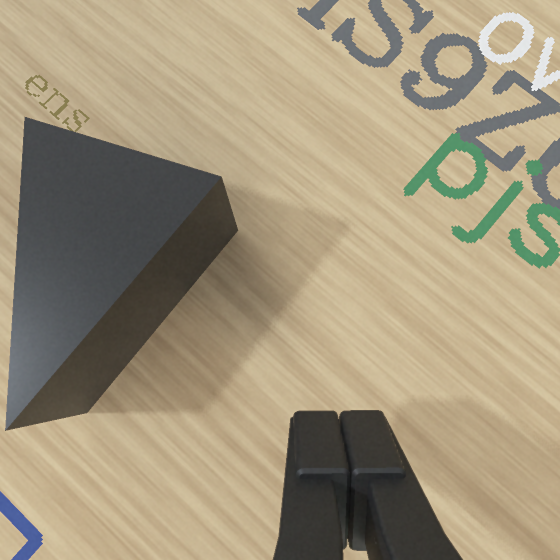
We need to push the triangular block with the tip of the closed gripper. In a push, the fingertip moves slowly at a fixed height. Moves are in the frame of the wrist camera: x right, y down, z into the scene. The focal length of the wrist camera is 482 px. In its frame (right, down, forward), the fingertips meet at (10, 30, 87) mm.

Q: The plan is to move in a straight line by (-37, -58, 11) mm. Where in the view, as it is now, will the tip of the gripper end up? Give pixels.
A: (147, 144)

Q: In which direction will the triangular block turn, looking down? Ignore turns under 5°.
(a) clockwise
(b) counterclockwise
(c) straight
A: b
